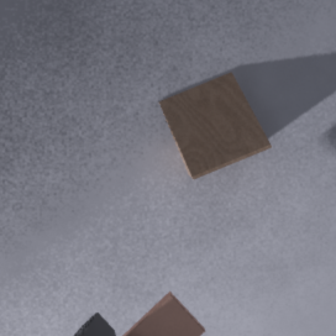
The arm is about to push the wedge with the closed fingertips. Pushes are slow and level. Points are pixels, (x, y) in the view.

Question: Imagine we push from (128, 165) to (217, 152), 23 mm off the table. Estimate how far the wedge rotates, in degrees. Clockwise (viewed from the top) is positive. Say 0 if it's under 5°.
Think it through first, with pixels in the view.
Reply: In the view, it goes mostly right.
The center of mass is at (216, 134).
The push's line passes below the center of mass.
Pushing right, below the center of mass, turns it counterclockwise.
Answer: -29
